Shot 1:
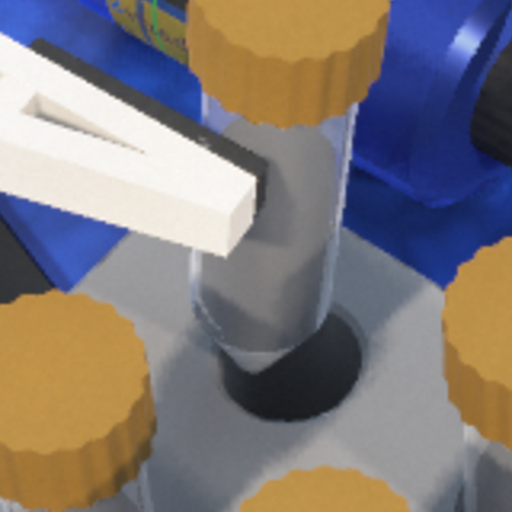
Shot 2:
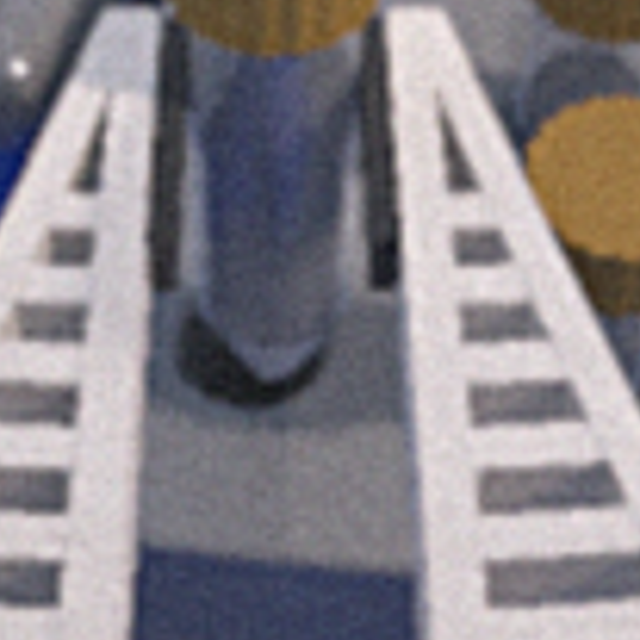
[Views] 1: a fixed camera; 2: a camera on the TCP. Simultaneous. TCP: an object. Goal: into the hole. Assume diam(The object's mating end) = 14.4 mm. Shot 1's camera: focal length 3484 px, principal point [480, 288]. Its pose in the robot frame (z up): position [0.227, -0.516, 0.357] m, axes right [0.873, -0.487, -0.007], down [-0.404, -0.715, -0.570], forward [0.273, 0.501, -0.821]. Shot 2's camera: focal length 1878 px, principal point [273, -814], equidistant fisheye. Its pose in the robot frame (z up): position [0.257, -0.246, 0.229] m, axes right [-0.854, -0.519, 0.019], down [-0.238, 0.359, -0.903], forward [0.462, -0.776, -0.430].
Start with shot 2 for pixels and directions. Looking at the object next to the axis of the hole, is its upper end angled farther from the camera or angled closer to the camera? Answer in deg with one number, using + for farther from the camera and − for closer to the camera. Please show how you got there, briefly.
Tip at [273, 366]
50 mm back along its center line: [273, 22]
If it were straight, that would be at [285, 76]
The difference has a component of 56.2 px farther from the camera
At about 9.38 px/mm, that's 56.2 / 9.38 = 6.0 mm
Its upper end leans asin(6.0 / 50) = 7° that way, so its tip points closer to the camera
Answer: +7
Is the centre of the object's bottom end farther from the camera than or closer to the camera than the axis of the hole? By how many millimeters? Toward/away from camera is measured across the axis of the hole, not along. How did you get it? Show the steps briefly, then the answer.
Shot 2: tip at [273, 366], hole at [252, 342]
Shot 1: tip at [253, 357], hole at [289, 356]
Let g be the gap along the axis, d the offset away from shot 2's camera, and s the offset to the right in shot 2
s ≈ 2.2 mm
In shot 2 it looks -2.5 mm out along the axis: 0.49 g + 0.87 d - 0.01 s = -2.5
In shot 1 it looks 0.3 mm out along the axis: 0.56 g - 0.5 d - 0.66 s = 0.3
Solving: g = 0.4 mm, d = -3.1 mm
Answer: closer, 3.1 mm
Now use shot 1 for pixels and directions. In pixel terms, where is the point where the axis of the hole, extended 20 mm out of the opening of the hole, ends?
[279, 245]
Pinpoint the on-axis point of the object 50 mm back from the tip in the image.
[281, 77]
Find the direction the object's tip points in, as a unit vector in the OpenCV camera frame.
[-0.11, 0.53, 0.84]
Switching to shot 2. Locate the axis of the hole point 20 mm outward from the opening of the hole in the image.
[254, 241]
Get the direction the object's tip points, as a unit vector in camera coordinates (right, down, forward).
[0.00, 0.95, 0.32]
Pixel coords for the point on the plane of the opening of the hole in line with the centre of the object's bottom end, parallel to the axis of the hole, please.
[273, 367]
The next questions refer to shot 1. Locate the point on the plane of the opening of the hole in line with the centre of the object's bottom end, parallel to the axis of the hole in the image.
[253, 359]
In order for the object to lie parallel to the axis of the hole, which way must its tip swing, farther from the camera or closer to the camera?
closer
